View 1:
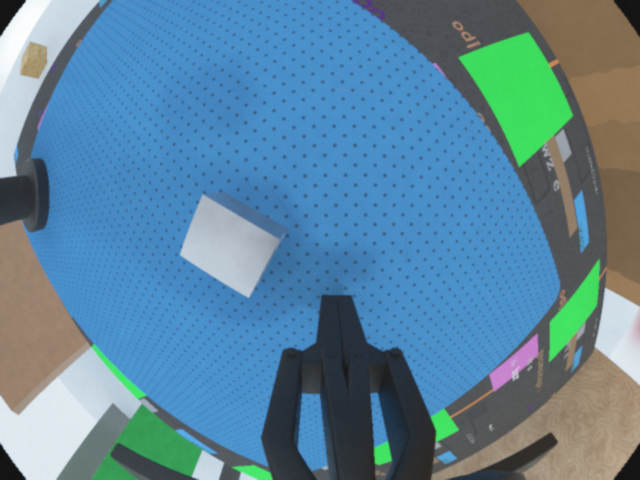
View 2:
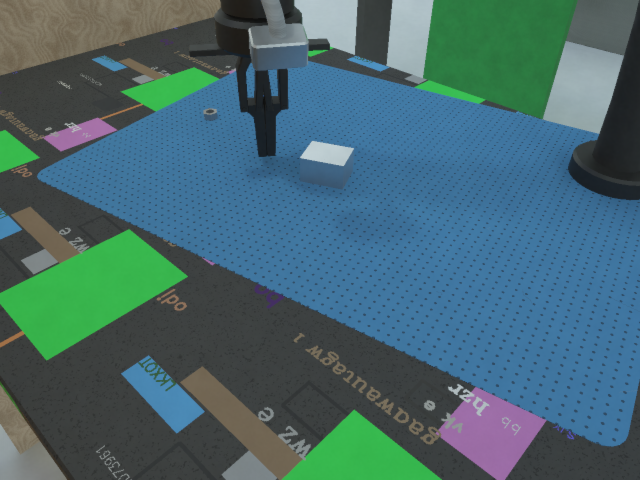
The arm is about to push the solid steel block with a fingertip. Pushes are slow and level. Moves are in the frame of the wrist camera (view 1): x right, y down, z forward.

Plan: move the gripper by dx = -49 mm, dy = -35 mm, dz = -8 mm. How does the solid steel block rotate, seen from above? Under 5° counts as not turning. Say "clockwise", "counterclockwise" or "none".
none
